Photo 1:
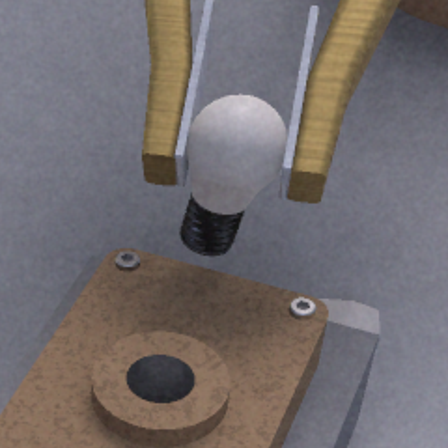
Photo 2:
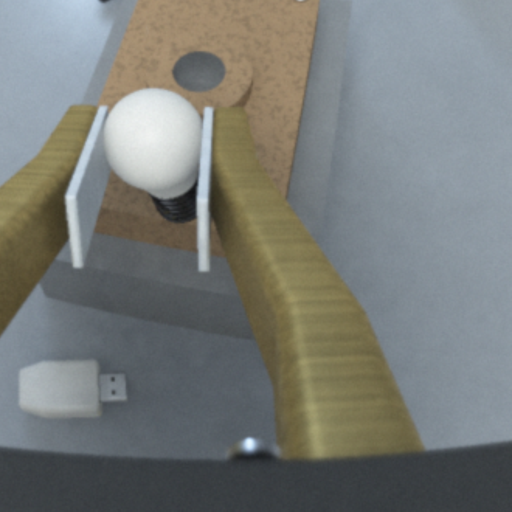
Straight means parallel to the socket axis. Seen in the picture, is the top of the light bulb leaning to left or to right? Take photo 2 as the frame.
left

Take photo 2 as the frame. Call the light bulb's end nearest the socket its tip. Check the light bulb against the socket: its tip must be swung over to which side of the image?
Left

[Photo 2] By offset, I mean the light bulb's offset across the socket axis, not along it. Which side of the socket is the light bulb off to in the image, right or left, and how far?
Left, 6 mm

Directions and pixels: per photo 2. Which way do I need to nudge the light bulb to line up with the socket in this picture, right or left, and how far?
Right, 6 mm

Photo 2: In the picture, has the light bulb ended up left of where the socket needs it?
Yes

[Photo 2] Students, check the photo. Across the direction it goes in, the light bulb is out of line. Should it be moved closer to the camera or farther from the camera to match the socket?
Farther

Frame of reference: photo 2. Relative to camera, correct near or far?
Far
